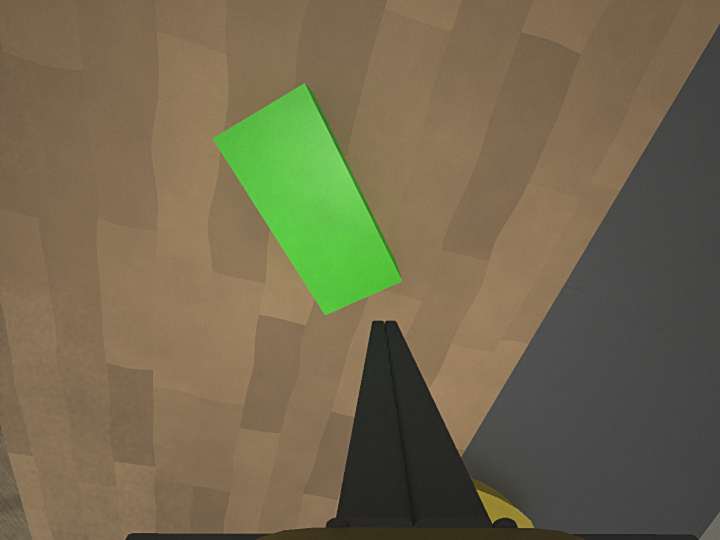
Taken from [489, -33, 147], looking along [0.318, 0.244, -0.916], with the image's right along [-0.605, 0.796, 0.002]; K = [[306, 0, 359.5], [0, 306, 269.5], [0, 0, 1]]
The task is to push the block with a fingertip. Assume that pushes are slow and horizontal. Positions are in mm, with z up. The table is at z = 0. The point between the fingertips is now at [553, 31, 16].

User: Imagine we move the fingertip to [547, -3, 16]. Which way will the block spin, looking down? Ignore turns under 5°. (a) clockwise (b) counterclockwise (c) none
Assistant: a
